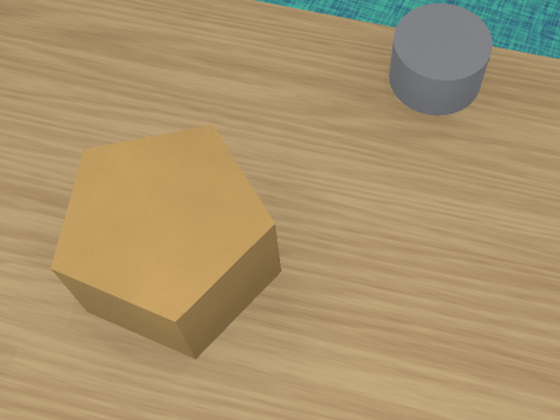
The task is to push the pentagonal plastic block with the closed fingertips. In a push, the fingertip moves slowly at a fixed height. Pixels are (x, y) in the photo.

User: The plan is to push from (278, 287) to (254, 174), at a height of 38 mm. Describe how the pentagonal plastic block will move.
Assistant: It slides, and turns counterclockwise by about 35° (seen from above).
